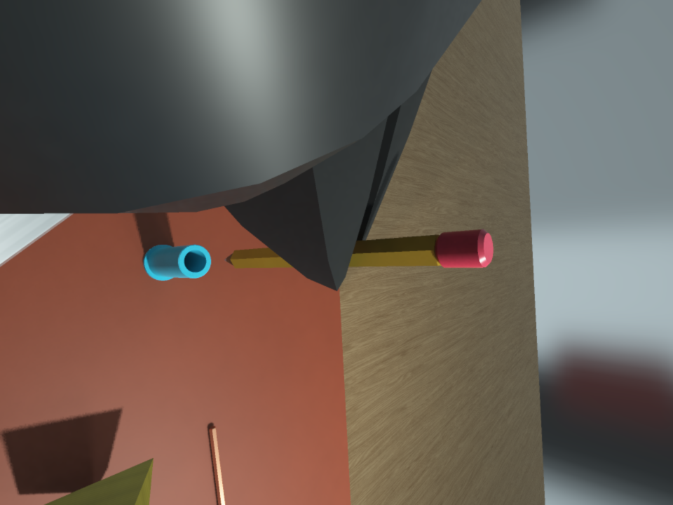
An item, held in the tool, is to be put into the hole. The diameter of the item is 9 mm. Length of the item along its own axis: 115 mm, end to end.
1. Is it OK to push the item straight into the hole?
Yes. It's lined up and straight, so slide it straight in.
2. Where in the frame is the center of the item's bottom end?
(225, 259)
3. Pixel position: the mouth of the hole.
(195, 261)
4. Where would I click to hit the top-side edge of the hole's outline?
(195, 249)
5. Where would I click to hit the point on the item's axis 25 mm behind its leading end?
(257, 258)
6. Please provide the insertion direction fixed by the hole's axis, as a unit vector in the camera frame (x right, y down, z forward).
[-0.75, 0.04, 0.66]
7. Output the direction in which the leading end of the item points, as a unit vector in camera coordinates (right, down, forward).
[-0.75, 0.04, 0.66]
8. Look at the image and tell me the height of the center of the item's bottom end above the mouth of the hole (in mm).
30
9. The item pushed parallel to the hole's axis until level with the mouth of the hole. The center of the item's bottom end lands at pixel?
(195, 260)
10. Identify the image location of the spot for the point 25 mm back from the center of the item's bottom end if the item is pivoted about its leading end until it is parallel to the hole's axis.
(257, 258)
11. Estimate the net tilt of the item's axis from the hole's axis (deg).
0
